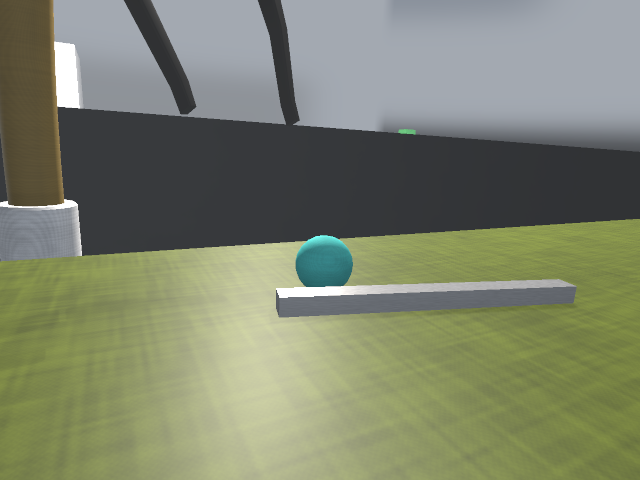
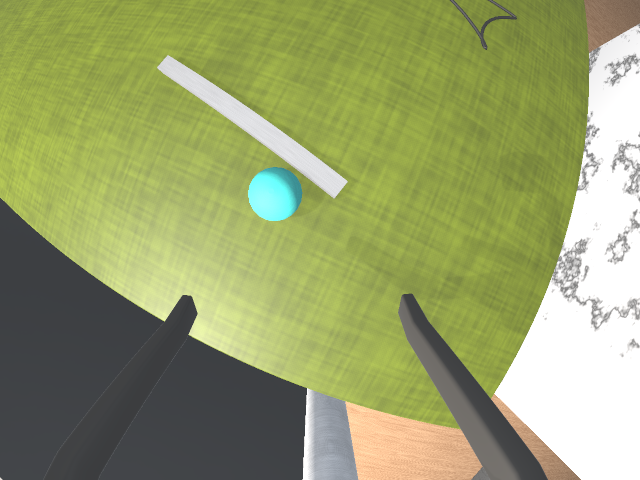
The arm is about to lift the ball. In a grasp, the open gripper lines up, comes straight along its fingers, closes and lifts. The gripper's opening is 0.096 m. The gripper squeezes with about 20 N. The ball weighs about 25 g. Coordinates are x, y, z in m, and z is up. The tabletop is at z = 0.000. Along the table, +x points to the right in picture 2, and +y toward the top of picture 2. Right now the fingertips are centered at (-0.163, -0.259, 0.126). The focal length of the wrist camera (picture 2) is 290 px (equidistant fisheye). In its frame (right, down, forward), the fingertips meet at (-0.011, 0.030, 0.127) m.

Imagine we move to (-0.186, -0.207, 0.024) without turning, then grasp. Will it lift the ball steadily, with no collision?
Yes.

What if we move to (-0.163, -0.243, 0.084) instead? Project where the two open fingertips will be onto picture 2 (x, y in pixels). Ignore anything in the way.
(220, 261) and (381, 259)

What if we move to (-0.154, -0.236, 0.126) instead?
(208, 258) and (419, 255)
